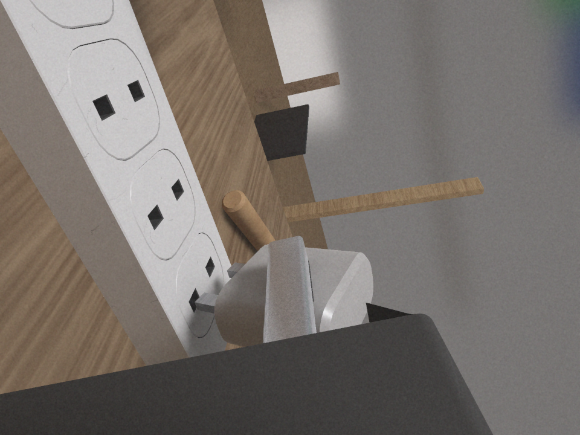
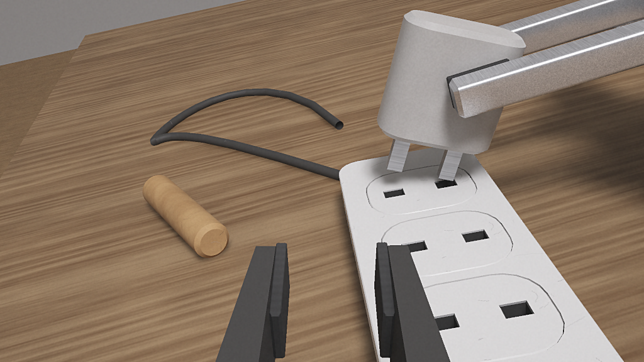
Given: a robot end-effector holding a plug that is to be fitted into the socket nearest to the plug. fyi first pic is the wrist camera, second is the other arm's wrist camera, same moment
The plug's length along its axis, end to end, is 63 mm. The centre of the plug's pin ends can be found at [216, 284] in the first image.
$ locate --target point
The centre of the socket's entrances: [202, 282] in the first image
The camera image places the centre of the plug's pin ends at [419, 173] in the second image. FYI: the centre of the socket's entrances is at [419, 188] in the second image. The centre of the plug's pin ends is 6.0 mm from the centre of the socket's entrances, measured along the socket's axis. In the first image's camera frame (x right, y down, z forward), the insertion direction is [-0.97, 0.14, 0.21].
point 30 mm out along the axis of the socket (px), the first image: [269, 274]
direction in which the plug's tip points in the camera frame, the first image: [-0.86, -0.04, 0.51]
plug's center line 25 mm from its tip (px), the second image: [436, 118]
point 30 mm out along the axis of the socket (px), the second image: [413, 122]
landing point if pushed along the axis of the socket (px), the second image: [420, 186]
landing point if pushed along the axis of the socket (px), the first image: [203, 286]

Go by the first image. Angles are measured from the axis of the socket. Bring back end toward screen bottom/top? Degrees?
Toward screen top, 12°

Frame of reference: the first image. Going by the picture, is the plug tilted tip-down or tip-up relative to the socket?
tip-up

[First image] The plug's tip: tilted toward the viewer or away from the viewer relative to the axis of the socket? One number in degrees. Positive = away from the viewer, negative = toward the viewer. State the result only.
17

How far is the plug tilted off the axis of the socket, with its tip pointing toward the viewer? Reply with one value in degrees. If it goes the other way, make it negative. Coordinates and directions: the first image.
-17

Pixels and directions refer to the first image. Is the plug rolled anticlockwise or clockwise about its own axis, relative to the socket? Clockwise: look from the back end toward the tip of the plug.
clockwise

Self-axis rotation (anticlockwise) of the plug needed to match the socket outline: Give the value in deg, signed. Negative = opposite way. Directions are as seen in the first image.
4
